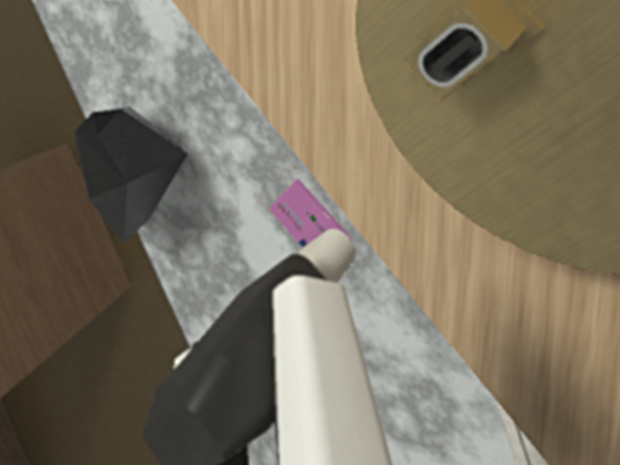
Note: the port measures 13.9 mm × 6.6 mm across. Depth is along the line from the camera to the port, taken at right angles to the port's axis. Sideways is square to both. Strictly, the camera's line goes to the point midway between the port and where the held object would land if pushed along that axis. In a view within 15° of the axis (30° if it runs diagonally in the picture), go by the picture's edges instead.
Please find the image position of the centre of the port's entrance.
x=451, y=55
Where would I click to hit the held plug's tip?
x=326, y=254
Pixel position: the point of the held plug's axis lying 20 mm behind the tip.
x=262, y=339
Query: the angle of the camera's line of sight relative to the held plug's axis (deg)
47.6
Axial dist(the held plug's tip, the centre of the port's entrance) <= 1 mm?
no
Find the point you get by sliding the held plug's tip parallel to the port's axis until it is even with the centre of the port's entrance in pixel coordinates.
x=417, y=152
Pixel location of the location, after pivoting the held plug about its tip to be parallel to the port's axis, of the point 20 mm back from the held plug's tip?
x=257, y=332
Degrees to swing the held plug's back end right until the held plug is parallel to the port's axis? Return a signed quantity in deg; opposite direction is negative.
-3.0
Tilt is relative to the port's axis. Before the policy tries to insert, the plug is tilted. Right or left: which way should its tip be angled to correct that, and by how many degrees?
Right, 3.0 degrees
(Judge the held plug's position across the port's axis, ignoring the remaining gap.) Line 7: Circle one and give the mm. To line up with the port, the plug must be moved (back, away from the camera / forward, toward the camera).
Forward, toward the camera, 22.1 mm
